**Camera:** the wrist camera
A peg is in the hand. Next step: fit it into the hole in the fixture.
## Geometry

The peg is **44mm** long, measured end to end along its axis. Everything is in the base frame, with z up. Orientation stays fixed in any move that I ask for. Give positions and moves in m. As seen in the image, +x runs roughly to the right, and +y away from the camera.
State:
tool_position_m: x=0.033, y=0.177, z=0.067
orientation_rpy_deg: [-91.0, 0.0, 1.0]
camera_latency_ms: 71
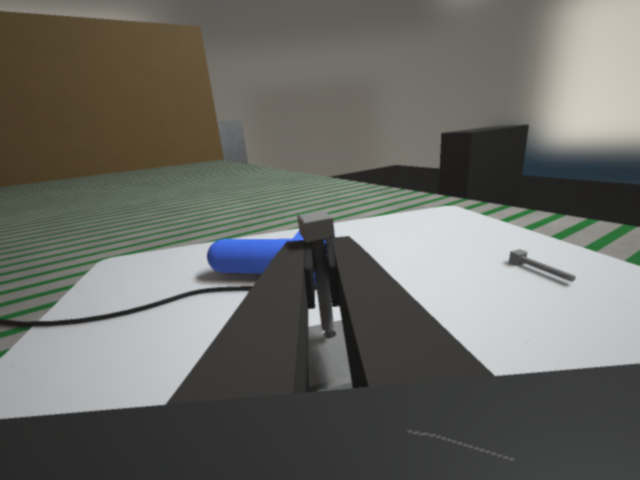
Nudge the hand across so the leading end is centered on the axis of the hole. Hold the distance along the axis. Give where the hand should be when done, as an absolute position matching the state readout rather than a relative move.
x=0.033, y=0.180, z=0.067
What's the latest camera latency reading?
71 ms
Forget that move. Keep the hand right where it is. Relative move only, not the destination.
x=0.000, y=0.000, z=0.000
